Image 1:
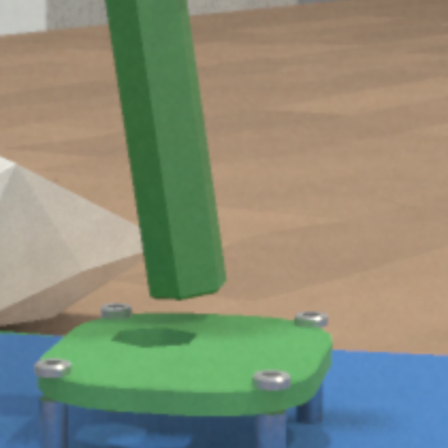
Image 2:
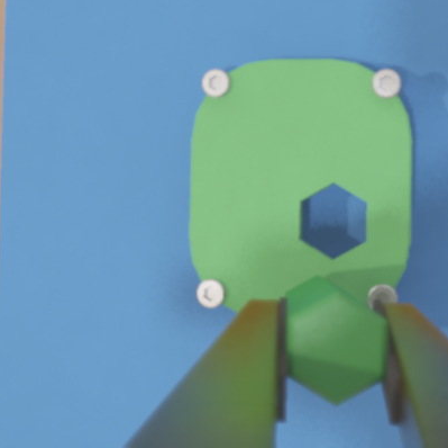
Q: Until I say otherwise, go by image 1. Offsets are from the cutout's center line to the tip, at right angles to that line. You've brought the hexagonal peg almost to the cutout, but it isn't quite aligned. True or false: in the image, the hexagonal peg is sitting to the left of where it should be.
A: False

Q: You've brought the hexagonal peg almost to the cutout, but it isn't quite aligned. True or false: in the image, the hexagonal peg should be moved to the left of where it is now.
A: True

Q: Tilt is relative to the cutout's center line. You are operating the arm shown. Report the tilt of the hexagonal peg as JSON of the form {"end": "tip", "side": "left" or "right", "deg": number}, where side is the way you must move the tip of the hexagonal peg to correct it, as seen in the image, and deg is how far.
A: {"end": "tip", "side": "left", "deg": 8}

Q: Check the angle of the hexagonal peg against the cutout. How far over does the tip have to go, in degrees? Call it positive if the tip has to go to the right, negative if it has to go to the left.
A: -8°

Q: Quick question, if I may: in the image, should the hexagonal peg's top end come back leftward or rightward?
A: It should come back 8° rightward.

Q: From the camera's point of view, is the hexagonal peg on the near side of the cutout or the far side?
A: The far side.
